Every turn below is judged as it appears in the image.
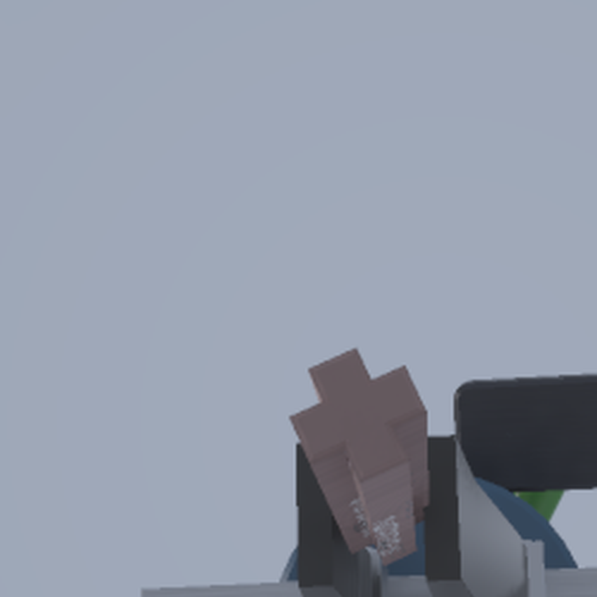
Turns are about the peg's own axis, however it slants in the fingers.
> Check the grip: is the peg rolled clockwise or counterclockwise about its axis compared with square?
counterclockwise
